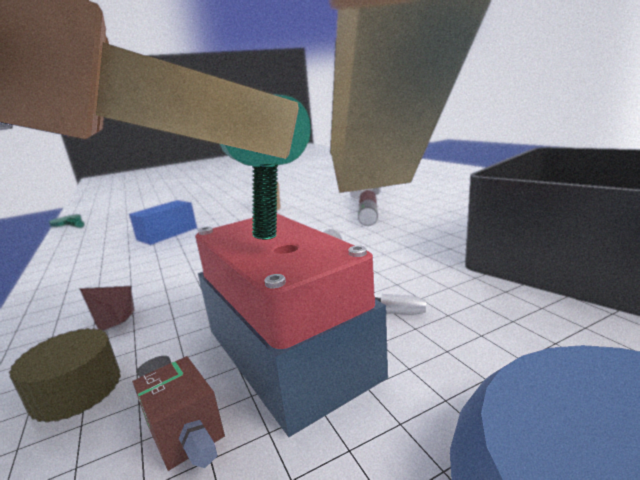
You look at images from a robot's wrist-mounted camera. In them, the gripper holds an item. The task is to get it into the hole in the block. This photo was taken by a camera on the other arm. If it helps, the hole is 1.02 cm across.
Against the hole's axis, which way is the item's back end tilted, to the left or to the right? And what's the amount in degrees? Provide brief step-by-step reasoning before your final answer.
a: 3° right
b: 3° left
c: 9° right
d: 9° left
Bottom at [264, 235]
30 mm back along its center line: [265, 159]
If it were straight, that would be at [252, 159]
The difference has a component of 12.6 px to the right
At about 2.73 px/mm, that's 12.6 / 2.73 = 4.6 mm
Its back end leans asin(4.6 / 30) = 9° that way, so its bottom points to the left
Answer: c
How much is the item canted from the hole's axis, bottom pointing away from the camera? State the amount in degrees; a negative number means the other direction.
2
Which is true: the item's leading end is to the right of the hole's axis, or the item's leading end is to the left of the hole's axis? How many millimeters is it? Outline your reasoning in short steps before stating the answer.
Bottom at [264, 235], hole at [285, 248]
Gap along the axis ≈ 7.2 mm
Pushed straight in, it lands at [267, 252]
Its miss has a component of 19.1 px to the left
Scale that way ≈ 2.46 px/mm
Offset = 19.1 / 2.46 = 7.8 mm
Answer: 7.8 mm left
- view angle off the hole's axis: 69°
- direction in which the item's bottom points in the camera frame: [-0.06, 0.92, 0.39]
